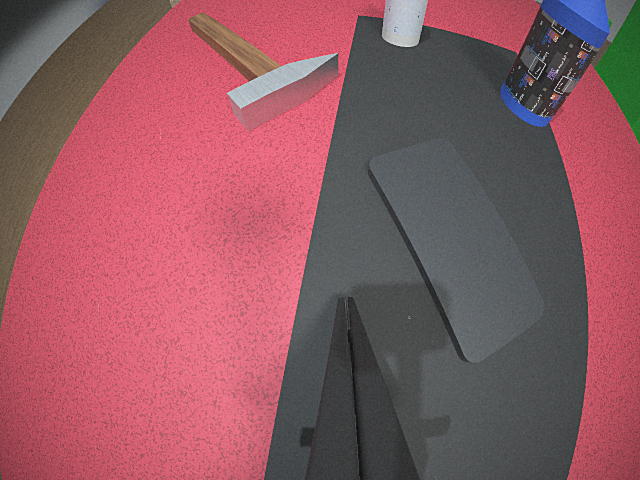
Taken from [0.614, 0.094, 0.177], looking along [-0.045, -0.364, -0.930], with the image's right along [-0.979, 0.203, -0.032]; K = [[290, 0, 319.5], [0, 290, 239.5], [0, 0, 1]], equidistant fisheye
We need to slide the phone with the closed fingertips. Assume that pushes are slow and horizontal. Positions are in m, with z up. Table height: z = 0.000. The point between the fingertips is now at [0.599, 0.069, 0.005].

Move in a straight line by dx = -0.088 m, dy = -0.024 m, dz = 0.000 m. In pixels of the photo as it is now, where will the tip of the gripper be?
[461, 236]

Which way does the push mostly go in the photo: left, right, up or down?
right

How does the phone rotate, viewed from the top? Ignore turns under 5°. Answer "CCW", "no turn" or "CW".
no turn
